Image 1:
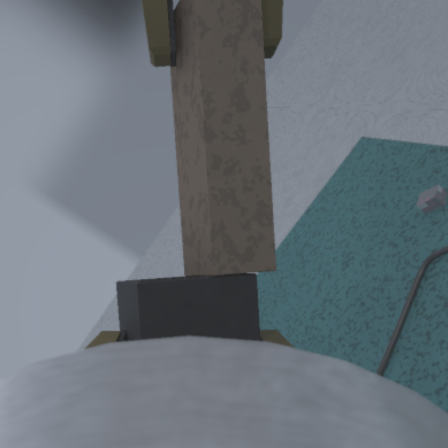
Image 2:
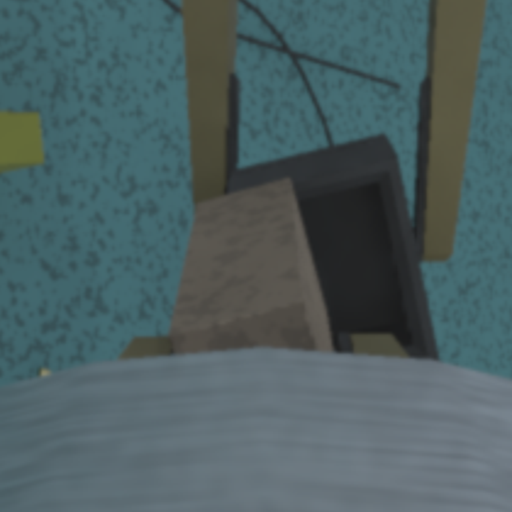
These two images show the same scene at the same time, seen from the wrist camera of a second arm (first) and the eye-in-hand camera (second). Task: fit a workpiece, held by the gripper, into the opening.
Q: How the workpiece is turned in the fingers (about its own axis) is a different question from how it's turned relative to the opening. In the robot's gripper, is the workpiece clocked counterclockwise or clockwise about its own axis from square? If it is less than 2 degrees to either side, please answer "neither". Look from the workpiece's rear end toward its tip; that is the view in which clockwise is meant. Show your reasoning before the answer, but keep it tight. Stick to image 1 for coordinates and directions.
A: Across its tip, its midline runs from x=197, y=276 to x=256, y=271
Square in the fingers, that would run from x=196, y=275 to x=258, y=271
So it's rolled about 15° counterclockwise
=> Counterclockwise
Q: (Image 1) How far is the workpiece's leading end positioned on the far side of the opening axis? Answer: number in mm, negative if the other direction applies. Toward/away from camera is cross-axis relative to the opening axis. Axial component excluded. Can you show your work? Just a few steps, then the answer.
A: Image 1: tip at x=227, y=273, opening at x=179, y=277
Image 2: tip at x=262, y=258, opening at x=335, y=282
Let g be the gap along the axis, d the offset away from image 1's camera, and s the offset to the right in image 1
s ≈ 13.0 mm
In image 1 it looks 0.1 mm out along the axis: 1.0 g + 0.02 d = 0.1
In image 2 it looks -6.6 mm out along the axis: 0.29 g + 0.93 d - 0.24 s = -6.6
Solving: g = 0.2 mm, d = -3.8 mm
=> -3.8
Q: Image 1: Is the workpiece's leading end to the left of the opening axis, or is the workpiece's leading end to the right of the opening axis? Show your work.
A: Tip at x=227, y=273, opening at x=179, y=277
Gap along the axis ≈ 0.2 mm
Pushed straight in, it lands at x=227, y=274
Its miss has a component of 48.4 px right
Scale that way ≈ 3.71 px/mm
Offset = 48.4 / 3.71 = 13.0 mm
=> Right
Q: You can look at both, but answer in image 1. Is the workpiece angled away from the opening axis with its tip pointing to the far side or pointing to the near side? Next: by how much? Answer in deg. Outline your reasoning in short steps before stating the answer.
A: If it were straight, the workpiece would be seen about 89° from end-on
It's seen about 89° from end-on
Its rear end leans 89 - 89 = 0°
=> 0 degrees
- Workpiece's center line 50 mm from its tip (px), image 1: x=215, y=81
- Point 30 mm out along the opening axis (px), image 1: x=171, y=166
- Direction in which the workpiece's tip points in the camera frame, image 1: [0.07, 0.99, 0.08]
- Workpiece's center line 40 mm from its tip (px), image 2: x=263, y=333
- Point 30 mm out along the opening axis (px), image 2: x=347, y=338
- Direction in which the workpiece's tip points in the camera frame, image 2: [0.04, -0.32, 0.95]
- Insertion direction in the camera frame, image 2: [0.04, -0.32, 0.95]
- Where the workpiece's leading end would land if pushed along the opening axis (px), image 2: x=262, y=258
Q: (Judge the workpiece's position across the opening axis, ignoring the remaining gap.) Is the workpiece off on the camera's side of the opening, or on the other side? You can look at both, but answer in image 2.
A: the camera's side
